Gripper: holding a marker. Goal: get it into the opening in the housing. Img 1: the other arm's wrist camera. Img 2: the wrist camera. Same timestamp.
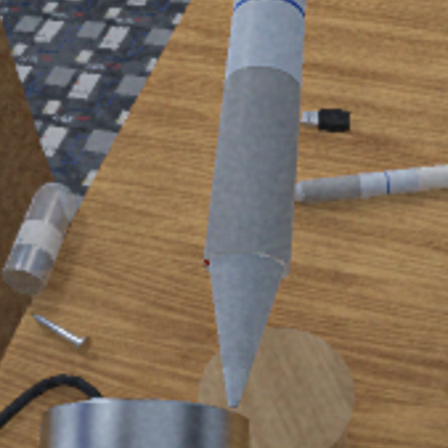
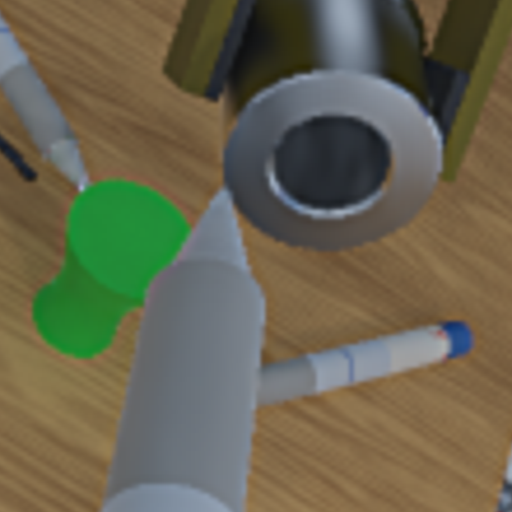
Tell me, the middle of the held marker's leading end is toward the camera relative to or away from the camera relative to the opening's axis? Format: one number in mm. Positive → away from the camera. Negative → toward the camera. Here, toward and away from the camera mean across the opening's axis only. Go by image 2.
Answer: 0.9
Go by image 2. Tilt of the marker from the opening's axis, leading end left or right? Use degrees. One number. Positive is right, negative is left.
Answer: 5
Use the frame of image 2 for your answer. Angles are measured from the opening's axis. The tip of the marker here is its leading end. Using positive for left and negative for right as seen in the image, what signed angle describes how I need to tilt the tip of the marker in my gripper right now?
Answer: 5°
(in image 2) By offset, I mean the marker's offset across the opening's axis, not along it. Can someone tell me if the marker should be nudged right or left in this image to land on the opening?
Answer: It should be nudged right.
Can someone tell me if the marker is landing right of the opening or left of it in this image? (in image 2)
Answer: It's landing left of it.
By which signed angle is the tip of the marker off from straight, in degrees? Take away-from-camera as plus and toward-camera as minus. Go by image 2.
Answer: +2°
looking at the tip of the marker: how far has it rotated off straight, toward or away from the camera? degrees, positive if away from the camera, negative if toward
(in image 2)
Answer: +2°
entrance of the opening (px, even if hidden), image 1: [145, 419]
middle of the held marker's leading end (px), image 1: [233, 406]
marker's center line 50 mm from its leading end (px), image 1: [257, 142]
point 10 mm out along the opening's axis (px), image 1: [147, 357]
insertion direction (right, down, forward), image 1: [0.00, 0.90, -0.44]
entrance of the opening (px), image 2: [331, 167]
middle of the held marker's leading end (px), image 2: [223, 193]
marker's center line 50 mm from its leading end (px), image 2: [182, 449]
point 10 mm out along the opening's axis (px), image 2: [336, 210]
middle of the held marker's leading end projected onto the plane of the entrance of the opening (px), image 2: [223, 177]
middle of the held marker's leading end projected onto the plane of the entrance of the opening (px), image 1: [233, 429]
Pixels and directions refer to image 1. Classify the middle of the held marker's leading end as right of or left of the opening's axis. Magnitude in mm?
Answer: right, 13.8 mm
